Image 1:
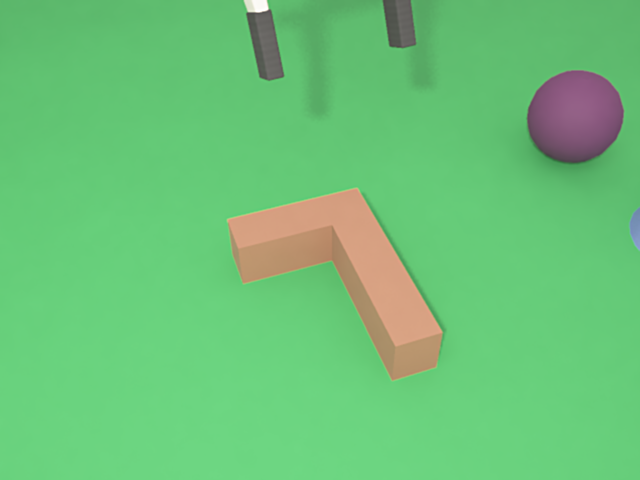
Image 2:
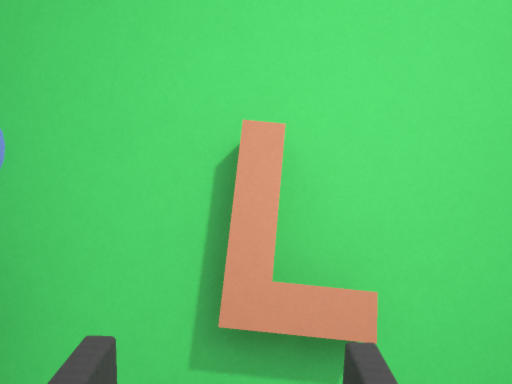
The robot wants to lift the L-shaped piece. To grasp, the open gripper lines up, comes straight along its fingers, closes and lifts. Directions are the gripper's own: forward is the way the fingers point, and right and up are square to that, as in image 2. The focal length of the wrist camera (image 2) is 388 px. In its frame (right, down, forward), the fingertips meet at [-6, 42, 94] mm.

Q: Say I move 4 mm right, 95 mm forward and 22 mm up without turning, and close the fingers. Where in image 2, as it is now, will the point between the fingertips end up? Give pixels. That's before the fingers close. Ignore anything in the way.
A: [251, 202]

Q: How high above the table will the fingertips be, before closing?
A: 21 mm

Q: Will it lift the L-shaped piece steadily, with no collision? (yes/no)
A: yes

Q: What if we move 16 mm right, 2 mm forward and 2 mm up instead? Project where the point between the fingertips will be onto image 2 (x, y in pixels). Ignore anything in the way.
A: [295, 353]

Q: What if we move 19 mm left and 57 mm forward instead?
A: [190, 276]
